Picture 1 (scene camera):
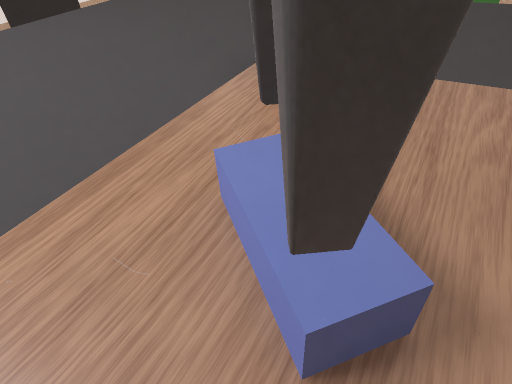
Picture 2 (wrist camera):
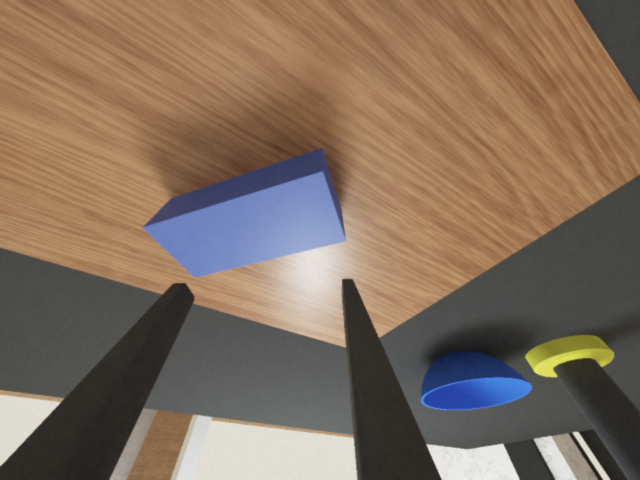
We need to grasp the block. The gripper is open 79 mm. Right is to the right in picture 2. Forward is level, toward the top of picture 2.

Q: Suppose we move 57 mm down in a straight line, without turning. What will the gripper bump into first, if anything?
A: The block
